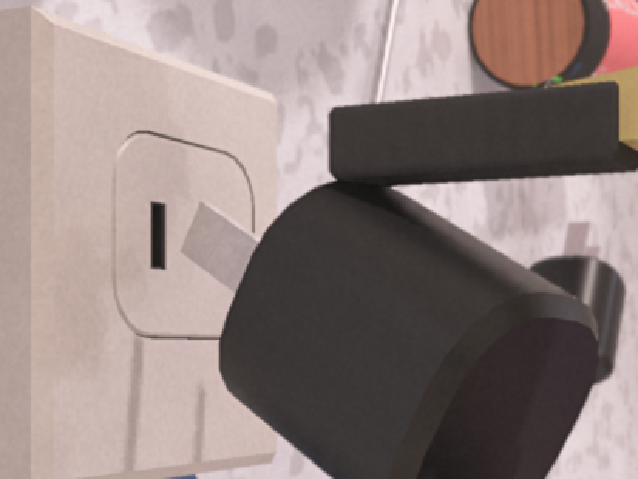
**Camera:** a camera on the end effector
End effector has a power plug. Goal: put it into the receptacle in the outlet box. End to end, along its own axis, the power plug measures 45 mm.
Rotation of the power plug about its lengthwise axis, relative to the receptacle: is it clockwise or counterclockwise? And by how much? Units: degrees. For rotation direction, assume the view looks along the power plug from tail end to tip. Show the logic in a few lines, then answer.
Across its tip, its midline runs from (224,258) to (244,209)
Matched to the receptacle, that would run from (224,258) to (244,209)
So it's rolled about 0°
Answer: 0°
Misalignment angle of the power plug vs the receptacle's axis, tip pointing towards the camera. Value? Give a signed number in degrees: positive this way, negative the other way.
-19
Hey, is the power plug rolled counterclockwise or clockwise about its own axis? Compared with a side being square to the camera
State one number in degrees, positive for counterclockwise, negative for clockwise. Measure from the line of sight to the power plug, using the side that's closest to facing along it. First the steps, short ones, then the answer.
Across its tip, its midline runs from (224,258) to (244,209)
Square to the camera, that would run from (218,255) to (250,211)
So it's rolled about 18° counterclockwise
Answer: 18
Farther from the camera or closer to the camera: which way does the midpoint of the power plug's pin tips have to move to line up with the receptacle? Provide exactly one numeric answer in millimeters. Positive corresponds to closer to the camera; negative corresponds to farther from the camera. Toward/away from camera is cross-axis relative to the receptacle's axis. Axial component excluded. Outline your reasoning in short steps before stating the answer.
Tip at (234,233), receptacle at (189,240)
Gap along the axis ≈ 8.9 mm
Pushed straight in, it lands at (171,236)
Its miss has a component of 18.1 px closer to the camera
Scale that way ≈ 4.81 px/mm
Offset = 18.1 / 4.81 = 3.8 mm
Answer: -3.8
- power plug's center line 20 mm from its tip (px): (344,312)
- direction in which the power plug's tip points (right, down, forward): [-0.67, -0.48, 0.56]
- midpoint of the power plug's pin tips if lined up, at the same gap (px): (252,237)
